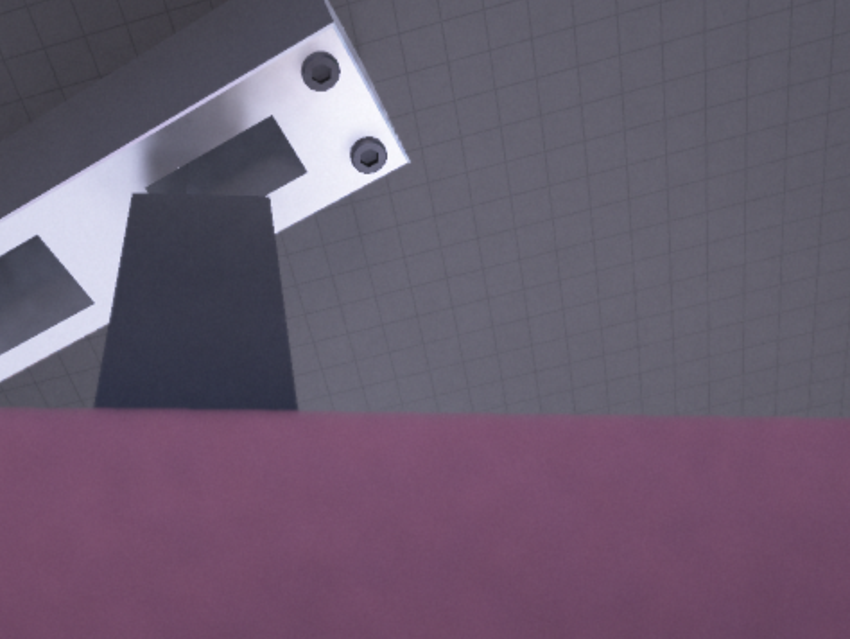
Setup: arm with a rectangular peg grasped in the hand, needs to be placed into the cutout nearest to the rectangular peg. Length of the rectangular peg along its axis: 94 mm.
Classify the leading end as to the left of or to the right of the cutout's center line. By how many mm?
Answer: Left, 4.3 mm

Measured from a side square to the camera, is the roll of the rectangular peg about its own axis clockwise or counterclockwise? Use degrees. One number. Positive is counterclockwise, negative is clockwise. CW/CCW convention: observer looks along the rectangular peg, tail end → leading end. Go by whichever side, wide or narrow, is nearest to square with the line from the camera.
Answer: 0.0

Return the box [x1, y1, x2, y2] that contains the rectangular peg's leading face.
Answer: [139, 195, 262, 236]

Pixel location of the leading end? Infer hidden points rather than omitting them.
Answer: (200, 216)

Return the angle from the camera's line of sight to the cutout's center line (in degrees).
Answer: 25.2°

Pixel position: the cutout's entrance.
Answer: (226, 180)

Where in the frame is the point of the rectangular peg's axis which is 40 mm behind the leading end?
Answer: (197, 365)

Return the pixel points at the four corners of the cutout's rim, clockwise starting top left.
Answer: (144, 187), (272, 114), (308, 172), (183, 240)

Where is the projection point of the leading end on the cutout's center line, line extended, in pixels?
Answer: (227, 200)

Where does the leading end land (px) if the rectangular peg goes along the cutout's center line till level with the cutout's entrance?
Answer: (201, 195)

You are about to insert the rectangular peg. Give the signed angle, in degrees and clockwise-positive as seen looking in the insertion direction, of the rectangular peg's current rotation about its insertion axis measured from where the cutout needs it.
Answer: +33.6°

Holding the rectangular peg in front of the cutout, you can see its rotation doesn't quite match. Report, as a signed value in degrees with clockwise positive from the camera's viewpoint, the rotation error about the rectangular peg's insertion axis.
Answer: +33.6 degrees

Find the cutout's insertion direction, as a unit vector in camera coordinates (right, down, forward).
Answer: [-0.04, -0.50, 0.86]

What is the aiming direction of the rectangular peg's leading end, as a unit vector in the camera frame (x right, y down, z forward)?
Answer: [-0.04, -0.50, 0.86]

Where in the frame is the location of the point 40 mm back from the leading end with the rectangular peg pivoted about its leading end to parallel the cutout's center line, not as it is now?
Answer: (197, 365)

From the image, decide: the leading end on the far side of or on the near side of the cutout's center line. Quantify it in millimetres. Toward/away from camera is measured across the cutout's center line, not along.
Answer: Far side, 3.0 mm

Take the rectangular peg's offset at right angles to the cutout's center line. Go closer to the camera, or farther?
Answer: Closer.
